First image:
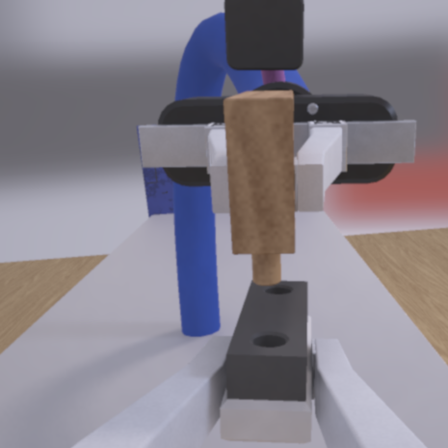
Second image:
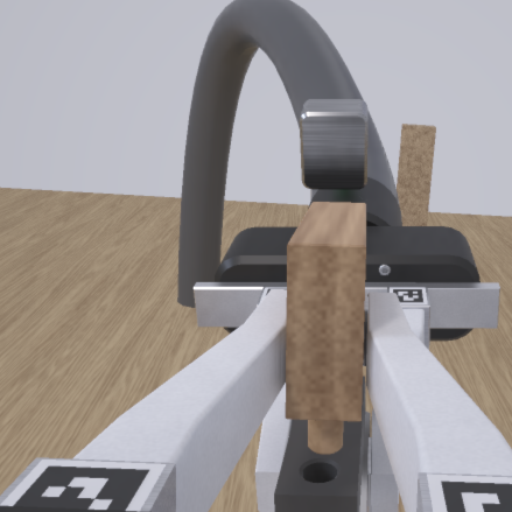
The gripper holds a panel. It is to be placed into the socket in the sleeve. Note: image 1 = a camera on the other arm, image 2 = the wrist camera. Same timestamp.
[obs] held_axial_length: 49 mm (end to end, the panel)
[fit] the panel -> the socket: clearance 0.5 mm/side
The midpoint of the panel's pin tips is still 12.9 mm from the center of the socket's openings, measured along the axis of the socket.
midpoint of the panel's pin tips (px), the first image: (270, 257)
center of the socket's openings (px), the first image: (274, 311)
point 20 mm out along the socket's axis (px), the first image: (275, 245)
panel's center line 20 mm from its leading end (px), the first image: (268, 194)
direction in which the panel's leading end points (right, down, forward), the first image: [0.02, 0.94, 0.33]
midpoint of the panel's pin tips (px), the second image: (330, 406)
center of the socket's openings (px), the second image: (326, 425)
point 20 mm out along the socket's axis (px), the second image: (325, 359)
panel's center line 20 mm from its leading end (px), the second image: (331, 330)
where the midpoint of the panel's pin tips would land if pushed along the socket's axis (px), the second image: (331, 451)
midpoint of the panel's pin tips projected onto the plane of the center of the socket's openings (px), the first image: (269, 297)
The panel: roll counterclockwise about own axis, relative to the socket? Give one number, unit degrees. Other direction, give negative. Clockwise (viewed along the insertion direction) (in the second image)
2
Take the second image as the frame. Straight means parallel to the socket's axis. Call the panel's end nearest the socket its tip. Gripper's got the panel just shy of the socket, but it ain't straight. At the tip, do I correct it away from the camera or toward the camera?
Away
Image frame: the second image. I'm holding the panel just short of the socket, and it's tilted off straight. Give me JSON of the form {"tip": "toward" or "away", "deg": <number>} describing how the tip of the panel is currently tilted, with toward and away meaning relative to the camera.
{"tip": "toward", "deg": 4}
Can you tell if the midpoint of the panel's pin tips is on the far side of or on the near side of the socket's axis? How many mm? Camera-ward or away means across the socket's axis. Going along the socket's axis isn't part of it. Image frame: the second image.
12 mm to the near side
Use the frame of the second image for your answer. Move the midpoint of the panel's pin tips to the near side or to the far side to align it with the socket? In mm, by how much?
12 mm to the far side
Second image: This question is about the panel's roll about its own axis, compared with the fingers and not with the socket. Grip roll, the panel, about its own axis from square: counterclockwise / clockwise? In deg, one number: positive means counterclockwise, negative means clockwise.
0
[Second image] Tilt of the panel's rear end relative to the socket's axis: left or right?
right
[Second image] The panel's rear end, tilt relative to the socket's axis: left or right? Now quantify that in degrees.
2° right
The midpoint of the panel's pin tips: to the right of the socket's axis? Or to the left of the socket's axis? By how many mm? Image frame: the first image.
1 mm left
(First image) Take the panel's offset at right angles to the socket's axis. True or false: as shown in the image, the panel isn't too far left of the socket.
False
